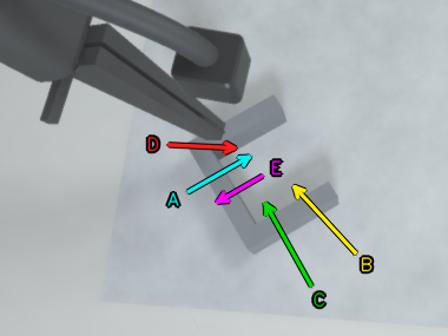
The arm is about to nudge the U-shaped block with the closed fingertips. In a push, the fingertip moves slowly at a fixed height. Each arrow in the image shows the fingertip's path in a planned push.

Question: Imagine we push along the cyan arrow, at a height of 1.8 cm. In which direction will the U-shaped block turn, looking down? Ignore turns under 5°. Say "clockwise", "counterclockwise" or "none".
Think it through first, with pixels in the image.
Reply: The push goes from (188, 191) to (249, 157).
In the image, it goes mostly right.
The center of mass is at (253, 181).
The push's line passes above the center of mass.
Pushing right, above the center of mass, turns it clockwise.
Answer: clockwise
